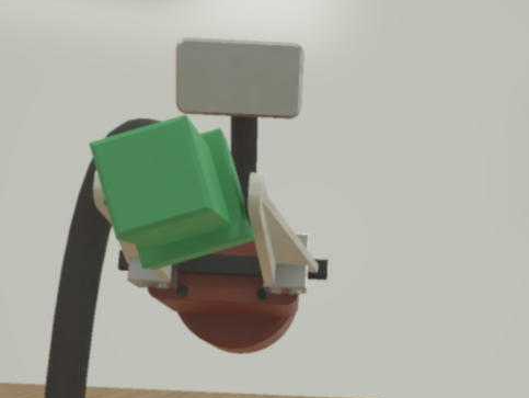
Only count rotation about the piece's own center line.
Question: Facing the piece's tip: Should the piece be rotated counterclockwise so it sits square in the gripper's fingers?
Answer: no
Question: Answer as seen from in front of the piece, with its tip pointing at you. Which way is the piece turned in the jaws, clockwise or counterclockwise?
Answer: counterclockwise
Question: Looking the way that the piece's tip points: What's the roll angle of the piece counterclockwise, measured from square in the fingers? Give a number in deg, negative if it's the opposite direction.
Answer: -19
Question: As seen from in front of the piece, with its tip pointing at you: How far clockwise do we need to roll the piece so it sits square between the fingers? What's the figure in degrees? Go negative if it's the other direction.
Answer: 19
